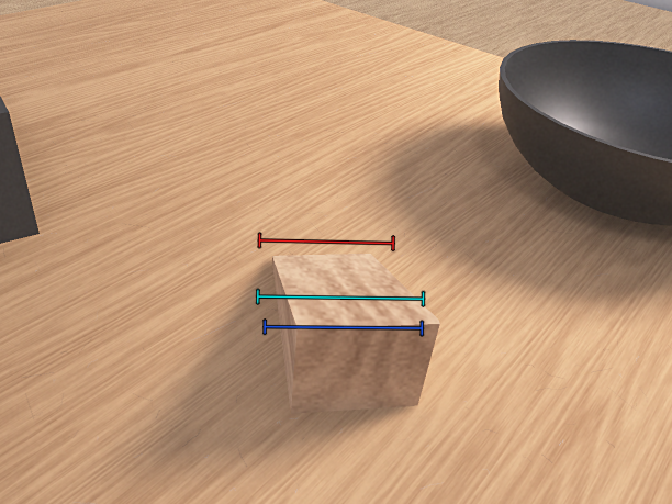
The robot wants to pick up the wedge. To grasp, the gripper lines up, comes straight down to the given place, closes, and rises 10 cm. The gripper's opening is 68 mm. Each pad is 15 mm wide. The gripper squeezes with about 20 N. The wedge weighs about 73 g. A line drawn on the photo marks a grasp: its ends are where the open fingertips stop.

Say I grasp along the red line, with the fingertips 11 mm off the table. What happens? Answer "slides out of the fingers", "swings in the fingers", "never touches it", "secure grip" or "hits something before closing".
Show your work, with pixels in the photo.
Open fingertips: [259, 240] and [393, 243]
Way in: clear.
Between the pads: nothing. They close 4 mm short of it.
Answer: never touches it
